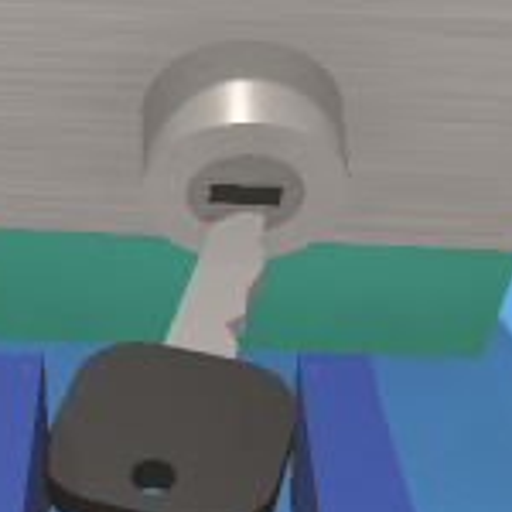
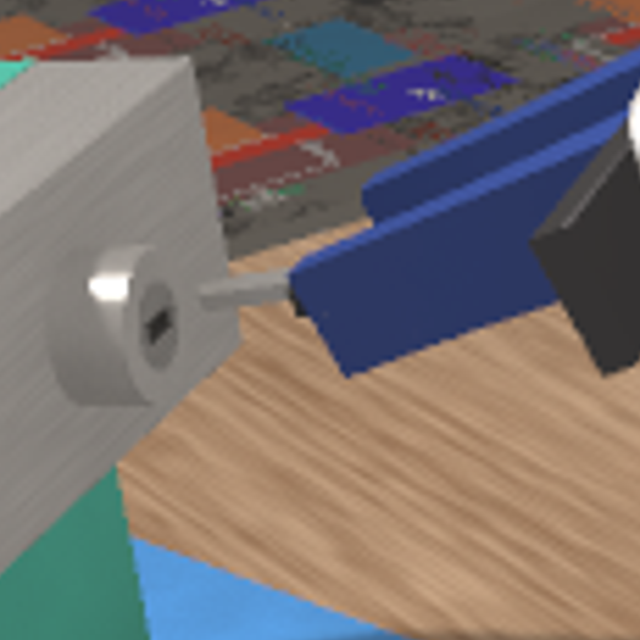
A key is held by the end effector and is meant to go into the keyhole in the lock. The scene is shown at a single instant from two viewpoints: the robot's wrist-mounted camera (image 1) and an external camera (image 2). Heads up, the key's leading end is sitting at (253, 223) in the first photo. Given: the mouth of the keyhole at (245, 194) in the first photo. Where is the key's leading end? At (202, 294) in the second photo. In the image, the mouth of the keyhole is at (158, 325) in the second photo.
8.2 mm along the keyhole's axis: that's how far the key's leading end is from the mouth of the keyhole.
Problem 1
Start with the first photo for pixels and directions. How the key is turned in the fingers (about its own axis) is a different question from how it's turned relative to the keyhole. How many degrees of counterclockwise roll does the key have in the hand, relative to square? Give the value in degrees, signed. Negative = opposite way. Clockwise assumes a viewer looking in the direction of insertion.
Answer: -2

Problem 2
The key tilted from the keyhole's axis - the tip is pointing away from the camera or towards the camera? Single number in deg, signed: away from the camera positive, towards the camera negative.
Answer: 14

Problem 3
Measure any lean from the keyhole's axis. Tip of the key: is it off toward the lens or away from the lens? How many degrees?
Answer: Away from the lens, 14°

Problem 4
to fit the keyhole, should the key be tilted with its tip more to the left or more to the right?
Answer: left

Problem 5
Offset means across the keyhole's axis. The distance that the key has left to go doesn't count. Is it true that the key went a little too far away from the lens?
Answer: No
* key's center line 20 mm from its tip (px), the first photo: (209, 341)
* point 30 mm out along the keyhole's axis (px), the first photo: (255, 420)
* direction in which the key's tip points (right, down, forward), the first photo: [0.26, -0.57, 0.78]
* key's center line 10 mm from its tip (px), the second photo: (250, 288)
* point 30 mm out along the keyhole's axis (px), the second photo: (341, 324)
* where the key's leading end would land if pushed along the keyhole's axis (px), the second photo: (153, 295)
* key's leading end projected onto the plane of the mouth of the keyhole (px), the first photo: (251, 166)
